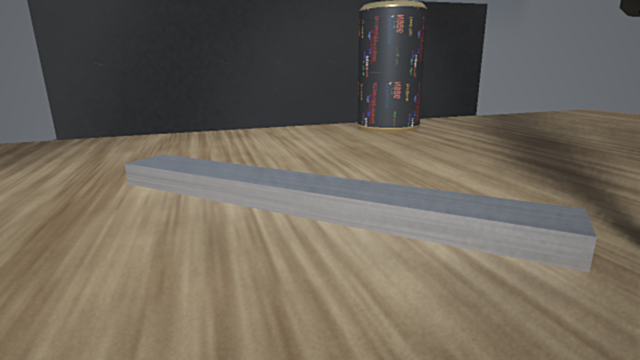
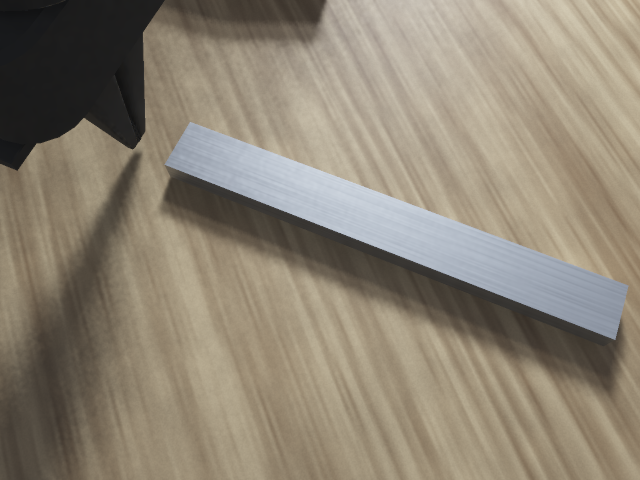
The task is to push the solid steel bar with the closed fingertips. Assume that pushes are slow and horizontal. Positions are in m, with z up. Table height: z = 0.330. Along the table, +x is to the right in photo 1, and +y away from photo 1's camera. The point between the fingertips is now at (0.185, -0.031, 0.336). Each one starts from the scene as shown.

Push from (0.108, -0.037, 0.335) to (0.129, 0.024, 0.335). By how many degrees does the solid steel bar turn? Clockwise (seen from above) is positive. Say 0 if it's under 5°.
-21

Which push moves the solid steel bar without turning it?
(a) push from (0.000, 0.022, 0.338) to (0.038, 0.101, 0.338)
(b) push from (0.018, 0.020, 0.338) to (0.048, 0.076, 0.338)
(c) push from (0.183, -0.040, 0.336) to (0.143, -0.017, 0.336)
(c)

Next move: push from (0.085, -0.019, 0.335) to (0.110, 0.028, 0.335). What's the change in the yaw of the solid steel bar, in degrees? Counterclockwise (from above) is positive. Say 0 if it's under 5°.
20

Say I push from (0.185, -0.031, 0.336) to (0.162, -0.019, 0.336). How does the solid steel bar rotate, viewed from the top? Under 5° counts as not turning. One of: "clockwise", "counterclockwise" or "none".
none

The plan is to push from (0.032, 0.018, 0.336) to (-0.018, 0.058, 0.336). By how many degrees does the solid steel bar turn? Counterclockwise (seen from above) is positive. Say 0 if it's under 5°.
0

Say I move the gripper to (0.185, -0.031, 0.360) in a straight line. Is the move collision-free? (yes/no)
yes
